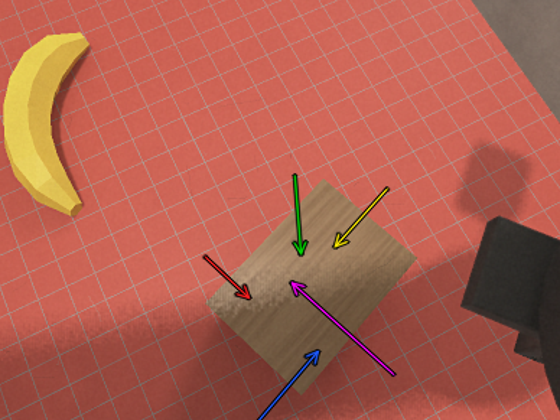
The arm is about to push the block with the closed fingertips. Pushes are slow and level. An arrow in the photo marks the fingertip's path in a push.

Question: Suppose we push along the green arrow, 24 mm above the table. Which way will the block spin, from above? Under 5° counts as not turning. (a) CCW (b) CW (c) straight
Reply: b
